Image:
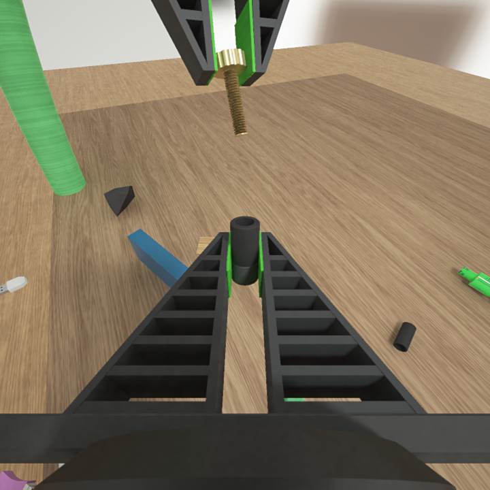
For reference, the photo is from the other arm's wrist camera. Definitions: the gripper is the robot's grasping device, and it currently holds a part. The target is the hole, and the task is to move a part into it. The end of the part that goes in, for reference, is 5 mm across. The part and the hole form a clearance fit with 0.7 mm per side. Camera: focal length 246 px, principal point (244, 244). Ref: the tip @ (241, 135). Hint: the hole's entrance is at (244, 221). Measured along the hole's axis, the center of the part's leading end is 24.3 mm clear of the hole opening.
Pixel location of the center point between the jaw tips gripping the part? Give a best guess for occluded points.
(229, 79)
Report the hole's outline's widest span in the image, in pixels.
19
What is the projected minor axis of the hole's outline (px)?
8
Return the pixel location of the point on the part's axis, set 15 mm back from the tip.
(232, 89)
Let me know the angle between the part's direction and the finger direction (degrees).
7
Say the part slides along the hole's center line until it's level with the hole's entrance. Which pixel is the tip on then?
(241, 199)
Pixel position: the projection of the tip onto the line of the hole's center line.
(244, 145)
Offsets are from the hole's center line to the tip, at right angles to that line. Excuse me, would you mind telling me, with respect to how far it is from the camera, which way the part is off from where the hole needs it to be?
Too far from the camera
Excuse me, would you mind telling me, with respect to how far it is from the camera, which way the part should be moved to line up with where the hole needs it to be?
Nearer the camera
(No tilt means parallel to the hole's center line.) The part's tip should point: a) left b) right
a
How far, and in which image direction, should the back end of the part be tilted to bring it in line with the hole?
11° to the right
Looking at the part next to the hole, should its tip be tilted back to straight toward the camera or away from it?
Its tip should be tilted back away from the camera.
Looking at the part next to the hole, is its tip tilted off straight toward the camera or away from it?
Its tip is tilted off toward the camera.
